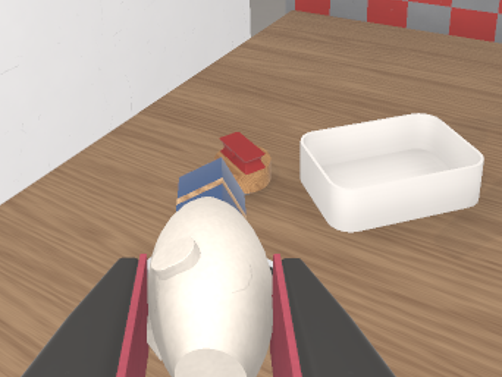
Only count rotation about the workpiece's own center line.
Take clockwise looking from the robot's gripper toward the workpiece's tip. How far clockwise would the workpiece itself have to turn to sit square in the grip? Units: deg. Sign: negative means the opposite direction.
+29.1
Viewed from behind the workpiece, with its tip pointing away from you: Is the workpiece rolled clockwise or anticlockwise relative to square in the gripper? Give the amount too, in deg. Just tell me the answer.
Anticlockwise, 29.1 degrees
